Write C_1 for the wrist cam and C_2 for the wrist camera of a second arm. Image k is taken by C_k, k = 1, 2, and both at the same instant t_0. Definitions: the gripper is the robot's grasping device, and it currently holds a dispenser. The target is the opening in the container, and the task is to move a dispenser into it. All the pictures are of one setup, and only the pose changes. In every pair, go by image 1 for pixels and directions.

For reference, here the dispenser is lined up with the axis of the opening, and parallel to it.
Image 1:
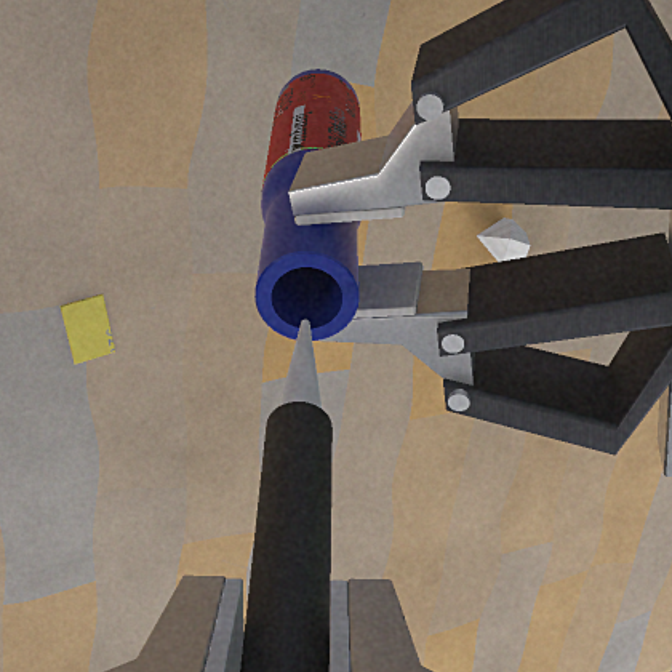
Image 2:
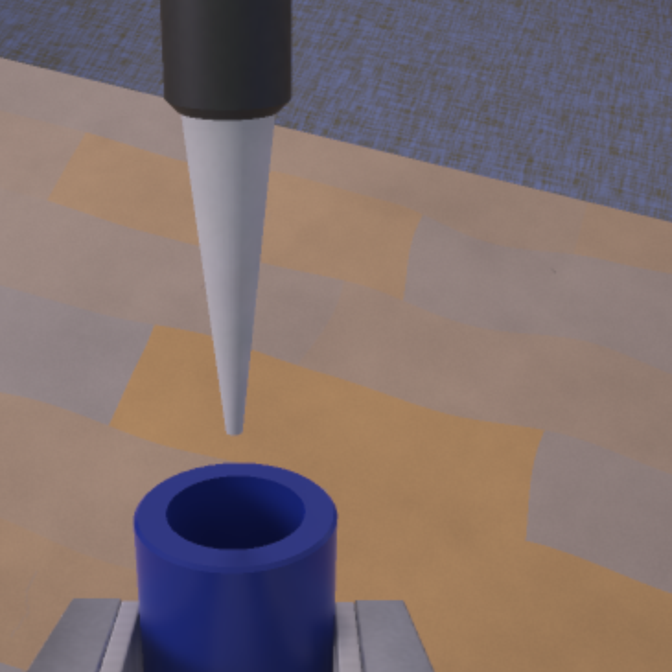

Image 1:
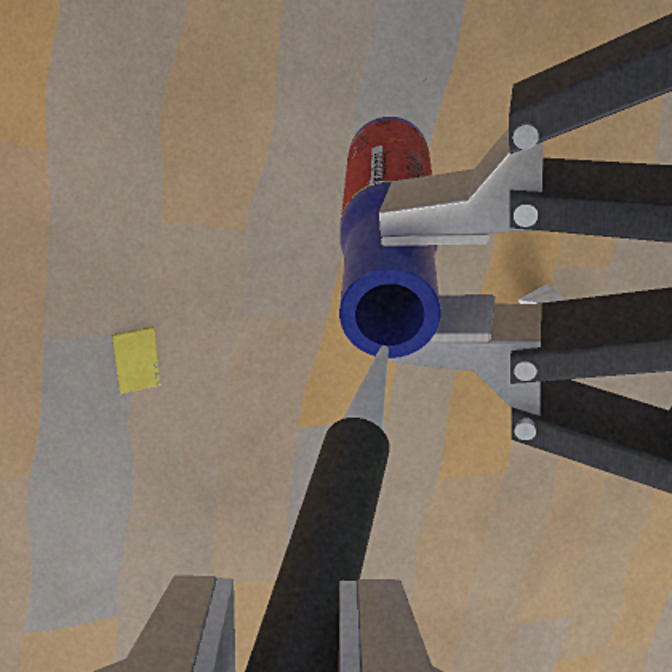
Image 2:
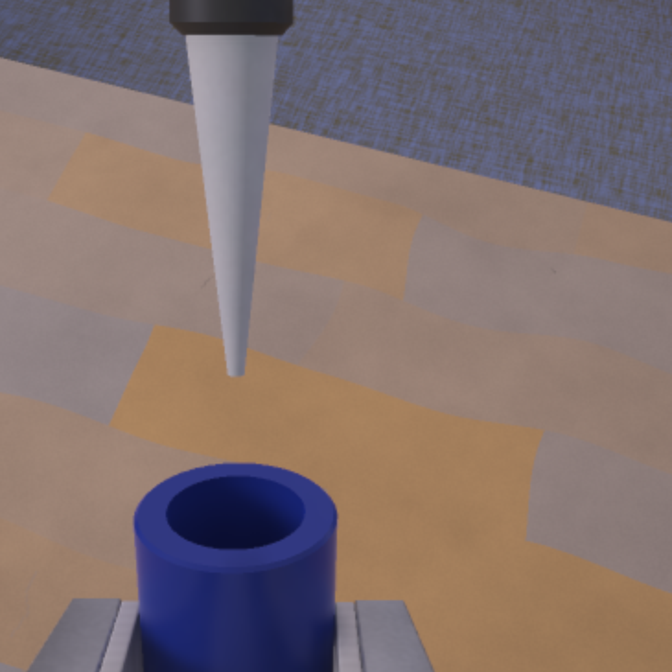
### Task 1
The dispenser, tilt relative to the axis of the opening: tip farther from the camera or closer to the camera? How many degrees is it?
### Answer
0.7 degrees closer

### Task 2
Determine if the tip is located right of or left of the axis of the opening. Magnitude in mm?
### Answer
1.0 mm left

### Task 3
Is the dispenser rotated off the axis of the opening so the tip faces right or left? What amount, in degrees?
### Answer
7.9 degrees right

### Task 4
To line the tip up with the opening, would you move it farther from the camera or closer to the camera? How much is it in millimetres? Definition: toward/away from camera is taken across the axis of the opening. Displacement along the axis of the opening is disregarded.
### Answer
0.1 mm farther
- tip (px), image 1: (384, 349)
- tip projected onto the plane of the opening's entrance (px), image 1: (384, 314)

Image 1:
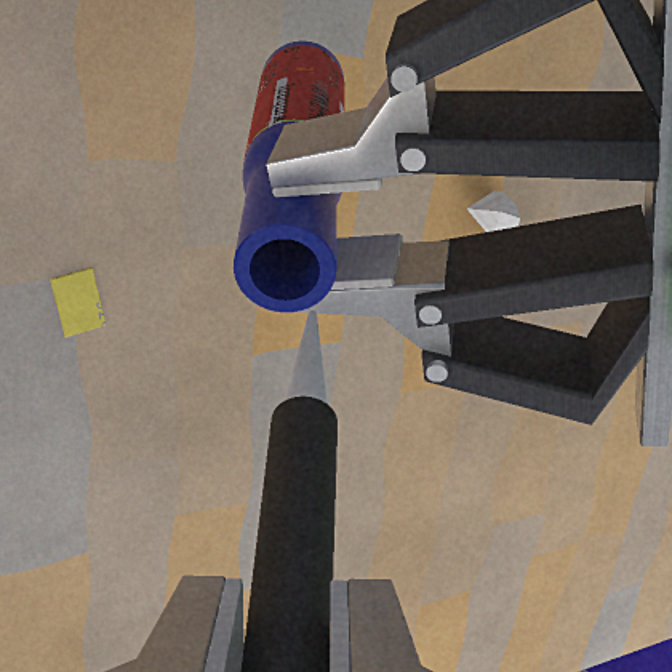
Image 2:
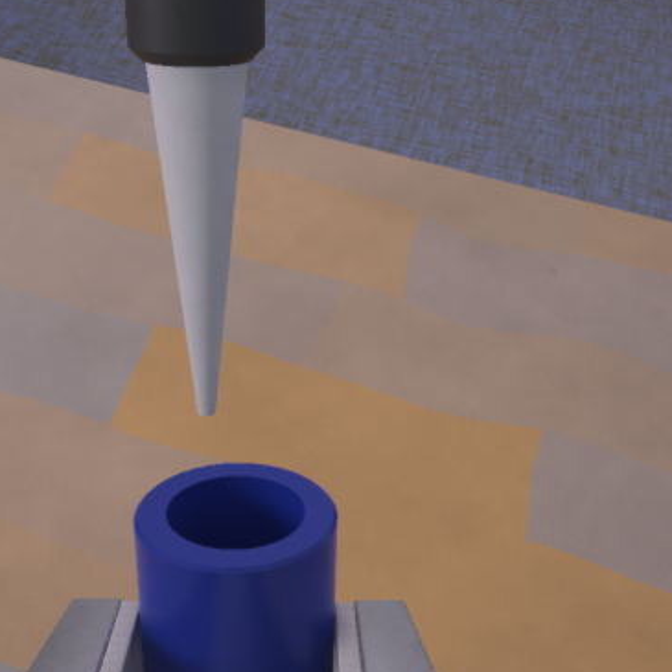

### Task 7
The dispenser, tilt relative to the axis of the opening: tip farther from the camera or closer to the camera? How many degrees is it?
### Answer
0.1 degrees closer

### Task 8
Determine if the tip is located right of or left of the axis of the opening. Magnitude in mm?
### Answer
5.8 mm right

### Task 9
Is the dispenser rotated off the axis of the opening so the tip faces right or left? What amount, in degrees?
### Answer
0.9 degrees right

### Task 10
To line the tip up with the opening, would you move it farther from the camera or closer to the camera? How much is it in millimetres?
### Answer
0.7 mm closer
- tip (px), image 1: (312, 313)
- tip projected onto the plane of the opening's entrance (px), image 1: (314, 275)
